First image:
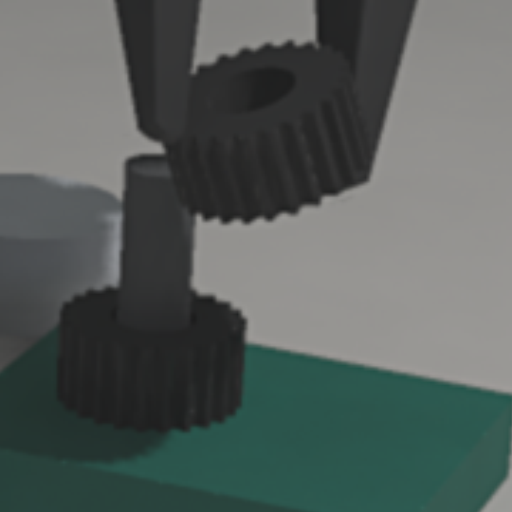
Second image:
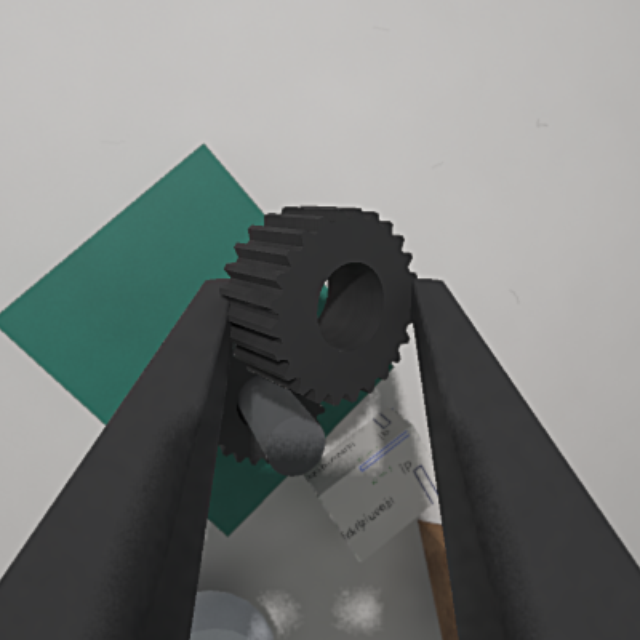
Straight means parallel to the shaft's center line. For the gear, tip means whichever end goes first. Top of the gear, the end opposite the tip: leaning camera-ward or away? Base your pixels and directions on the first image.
Camera-ward
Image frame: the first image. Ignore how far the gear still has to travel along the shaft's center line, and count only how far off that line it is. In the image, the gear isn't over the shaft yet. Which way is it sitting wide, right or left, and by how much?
Right, 19.0 mm
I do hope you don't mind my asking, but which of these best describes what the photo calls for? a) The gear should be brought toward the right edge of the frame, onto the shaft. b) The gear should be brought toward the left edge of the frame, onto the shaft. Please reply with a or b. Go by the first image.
b
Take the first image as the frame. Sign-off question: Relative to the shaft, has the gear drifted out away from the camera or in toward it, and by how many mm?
In toward the camera, 27.9 mm
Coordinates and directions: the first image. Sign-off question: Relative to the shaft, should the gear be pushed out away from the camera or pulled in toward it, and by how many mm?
Out away from the camera, 27.9 mm
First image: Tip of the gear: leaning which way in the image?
Right
